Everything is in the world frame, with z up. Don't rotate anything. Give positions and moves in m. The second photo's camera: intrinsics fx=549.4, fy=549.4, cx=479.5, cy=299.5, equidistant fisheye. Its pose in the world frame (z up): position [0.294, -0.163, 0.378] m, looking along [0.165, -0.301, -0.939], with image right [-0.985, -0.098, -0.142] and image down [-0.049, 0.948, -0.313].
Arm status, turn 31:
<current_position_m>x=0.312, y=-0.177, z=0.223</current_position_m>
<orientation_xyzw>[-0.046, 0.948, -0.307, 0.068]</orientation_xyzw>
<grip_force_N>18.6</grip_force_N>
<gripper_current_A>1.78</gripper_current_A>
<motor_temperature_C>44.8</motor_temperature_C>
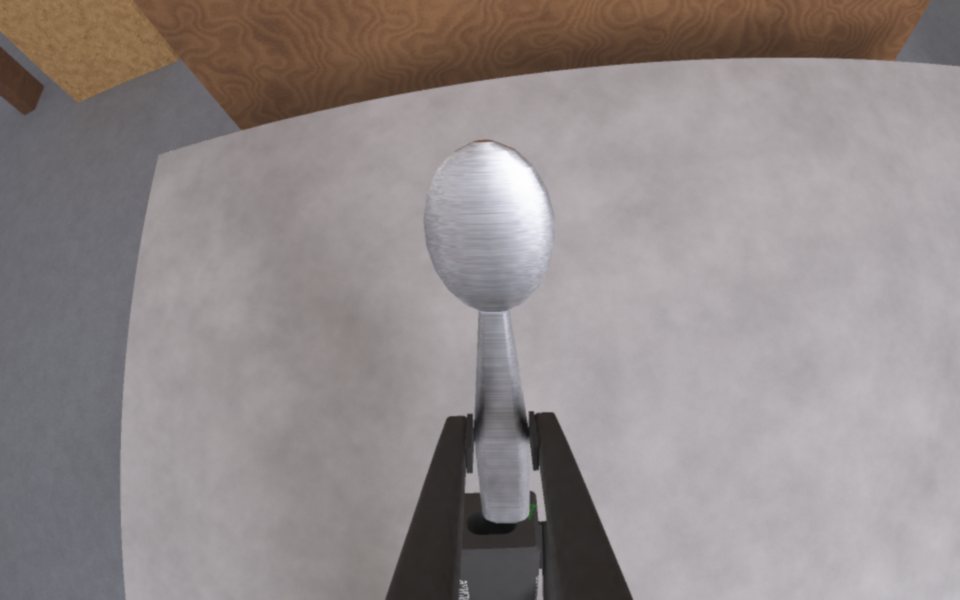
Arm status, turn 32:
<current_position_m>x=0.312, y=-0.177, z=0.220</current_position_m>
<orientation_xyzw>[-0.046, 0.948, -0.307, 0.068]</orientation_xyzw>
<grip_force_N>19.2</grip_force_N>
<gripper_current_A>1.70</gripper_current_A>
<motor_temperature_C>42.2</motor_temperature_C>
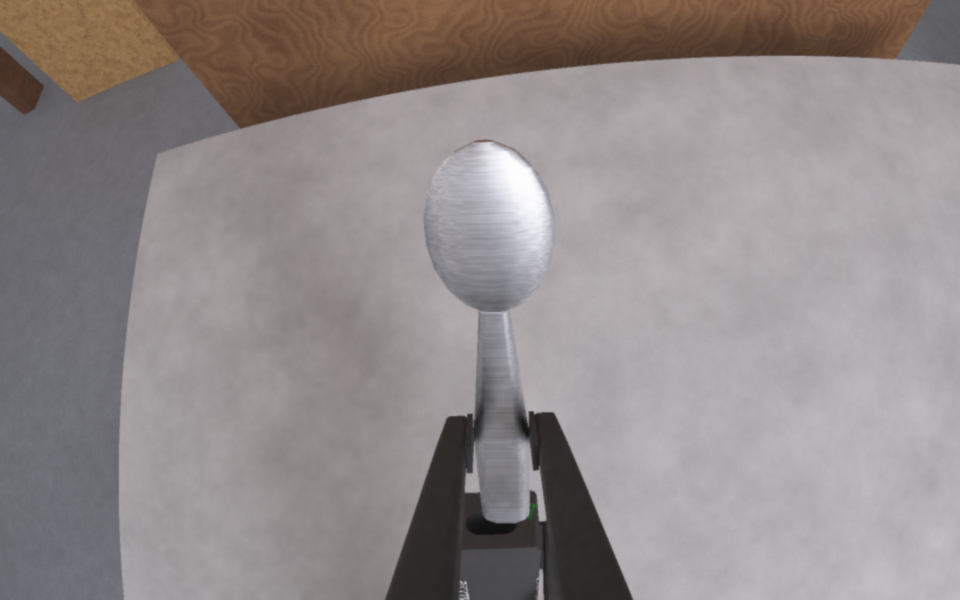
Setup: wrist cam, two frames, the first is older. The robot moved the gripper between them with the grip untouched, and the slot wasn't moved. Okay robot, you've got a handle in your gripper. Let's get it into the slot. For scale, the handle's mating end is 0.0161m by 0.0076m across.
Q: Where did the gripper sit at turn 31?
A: x=0.312, y=-0.177, z=0.223
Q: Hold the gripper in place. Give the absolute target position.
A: x=0.312, y=-0.177, z=0.220
